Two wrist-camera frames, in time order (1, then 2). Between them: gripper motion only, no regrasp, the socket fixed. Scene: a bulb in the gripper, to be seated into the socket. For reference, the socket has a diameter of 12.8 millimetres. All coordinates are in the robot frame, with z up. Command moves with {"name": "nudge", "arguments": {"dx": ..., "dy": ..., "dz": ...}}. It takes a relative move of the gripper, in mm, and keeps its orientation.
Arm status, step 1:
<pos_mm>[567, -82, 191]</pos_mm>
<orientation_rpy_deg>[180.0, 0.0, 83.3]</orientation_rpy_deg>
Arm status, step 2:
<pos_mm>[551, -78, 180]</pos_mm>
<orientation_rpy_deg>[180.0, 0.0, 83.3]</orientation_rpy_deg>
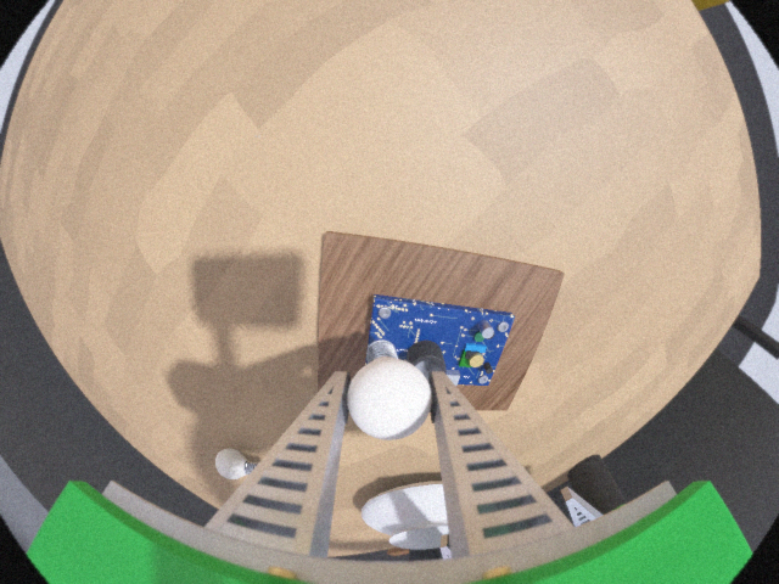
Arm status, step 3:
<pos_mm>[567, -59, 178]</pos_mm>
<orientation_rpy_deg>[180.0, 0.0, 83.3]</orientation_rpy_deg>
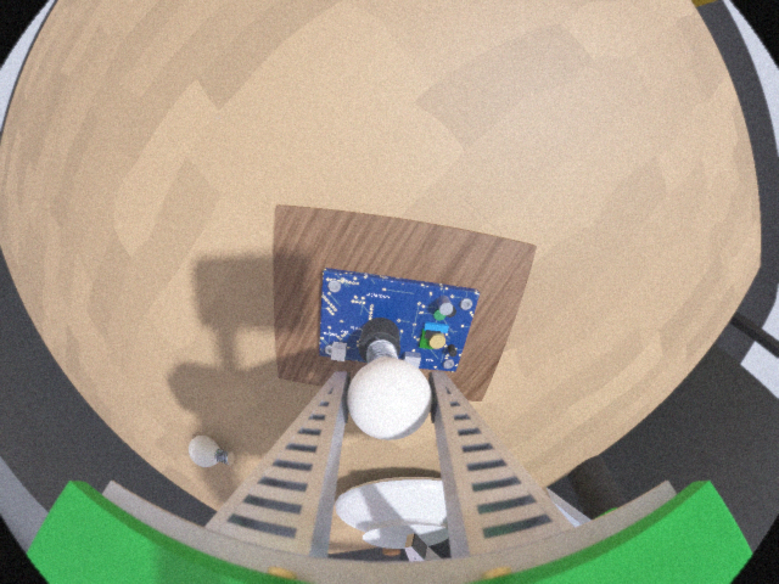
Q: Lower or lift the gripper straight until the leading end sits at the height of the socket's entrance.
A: {"name": "nudge", "arguments": {"dx": 0, "dy": 0, "dz": -1}}
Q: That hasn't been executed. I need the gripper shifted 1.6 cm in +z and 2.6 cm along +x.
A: {"name": "nudge", "arguments": {"dx": 26, "dy": 0, "dz": 16}}
